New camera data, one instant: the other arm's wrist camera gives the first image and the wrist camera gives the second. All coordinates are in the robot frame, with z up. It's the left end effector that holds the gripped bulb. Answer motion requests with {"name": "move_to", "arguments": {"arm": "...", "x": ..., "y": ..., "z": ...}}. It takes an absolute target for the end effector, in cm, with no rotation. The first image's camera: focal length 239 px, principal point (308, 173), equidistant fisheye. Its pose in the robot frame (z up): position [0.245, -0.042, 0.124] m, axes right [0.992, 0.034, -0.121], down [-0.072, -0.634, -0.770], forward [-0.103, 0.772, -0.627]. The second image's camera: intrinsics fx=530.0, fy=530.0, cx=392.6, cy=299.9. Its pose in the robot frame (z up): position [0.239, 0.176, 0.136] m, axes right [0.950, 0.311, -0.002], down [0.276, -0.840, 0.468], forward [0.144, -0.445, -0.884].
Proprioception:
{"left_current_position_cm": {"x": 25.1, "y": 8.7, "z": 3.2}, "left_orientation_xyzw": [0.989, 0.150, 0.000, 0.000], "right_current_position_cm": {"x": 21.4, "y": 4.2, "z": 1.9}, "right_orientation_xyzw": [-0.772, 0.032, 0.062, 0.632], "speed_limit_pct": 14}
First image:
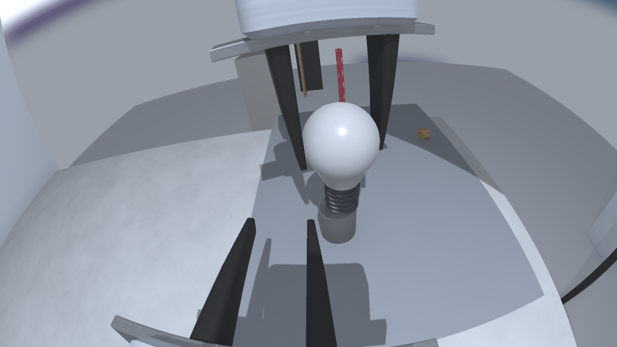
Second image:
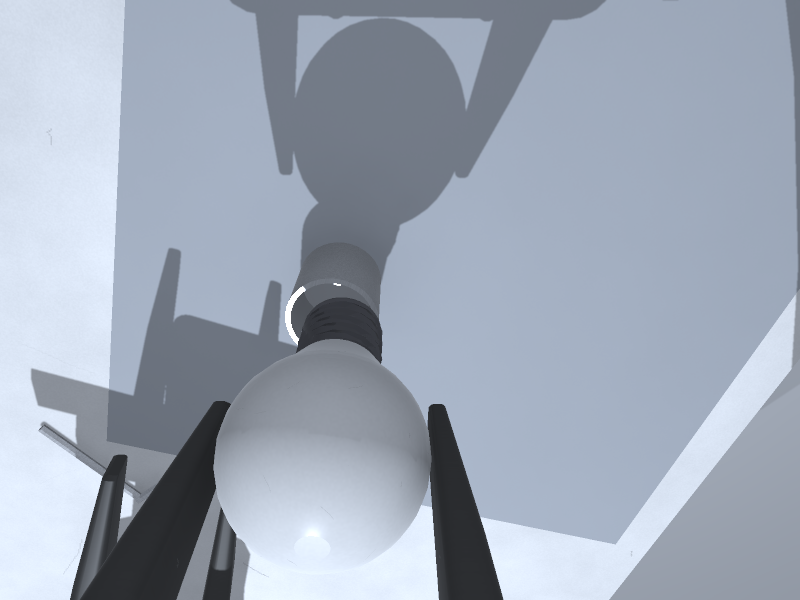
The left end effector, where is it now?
{"x": 25.1, "y": 8.7, "z": 3.2}
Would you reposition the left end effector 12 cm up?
{"name": "move_to", "arguments": {"arm": "left", "x": 25.1, "y": 8.7, "z": 15.2}}
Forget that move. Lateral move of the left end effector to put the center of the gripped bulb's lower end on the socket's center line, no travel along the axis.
{"name": "move_to", "arguments": {"arm": "left", "x": 24.7, "y": 8.8, "z": 3.2}}
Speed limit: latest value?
14%
